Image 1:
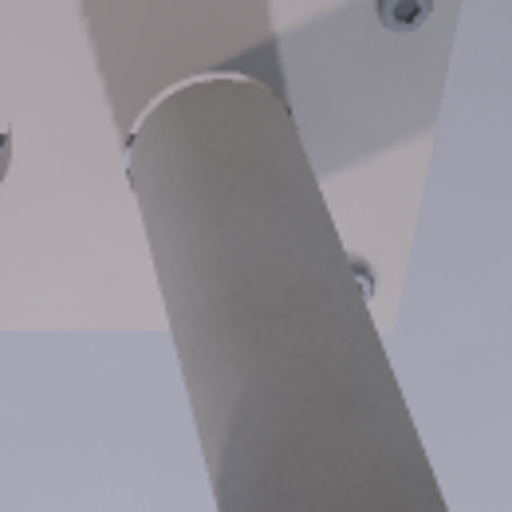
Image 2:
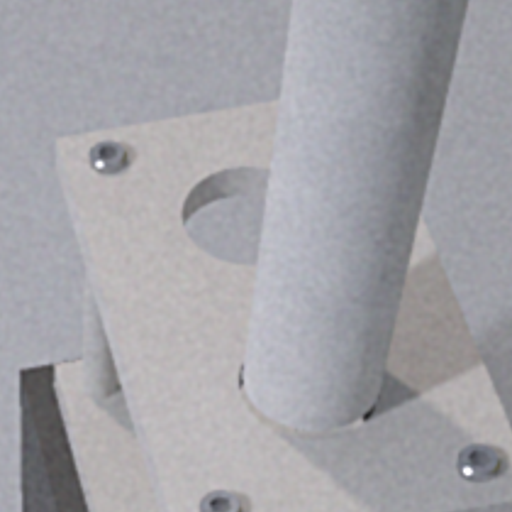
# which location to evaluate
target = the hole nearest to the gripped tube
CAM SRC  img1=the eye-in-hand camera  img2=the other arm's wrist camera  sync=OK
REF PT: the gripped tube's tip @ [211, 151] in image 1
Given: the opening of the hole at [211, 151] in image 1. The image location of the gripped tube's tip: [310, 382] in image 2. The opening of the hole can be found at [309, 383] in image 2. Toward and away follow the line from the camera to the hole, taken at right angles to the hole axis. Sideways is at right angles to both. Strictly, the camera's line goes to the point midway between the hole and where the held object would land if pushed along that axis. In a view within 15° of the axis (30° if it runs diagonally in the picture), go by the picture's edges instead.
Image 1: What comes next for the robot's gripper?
It's lined up and straight, so guide it straight in.
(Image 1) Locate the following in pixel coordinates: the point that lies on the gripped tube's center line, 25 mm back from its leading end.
[255, 284]
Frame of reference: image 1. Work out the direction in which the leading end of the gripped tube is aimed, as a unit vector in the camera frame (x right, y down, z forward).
[0.00, -0.61, 0.79]
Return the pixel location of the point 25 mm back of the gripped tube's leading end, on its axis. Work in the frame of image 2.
[339, 226]
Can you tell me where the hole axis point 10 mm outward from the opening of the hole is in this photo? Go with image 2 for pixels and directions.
[320, 325]
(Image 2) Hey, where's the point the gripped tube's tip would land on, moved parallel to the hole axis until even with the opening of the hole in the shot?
[310, 383]
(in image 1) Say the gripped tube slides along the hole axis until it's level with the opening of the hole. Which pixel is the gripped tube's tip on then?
[211, 150]
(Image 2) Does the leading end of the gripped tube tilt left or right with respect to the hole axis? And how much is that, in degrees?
0 degrees
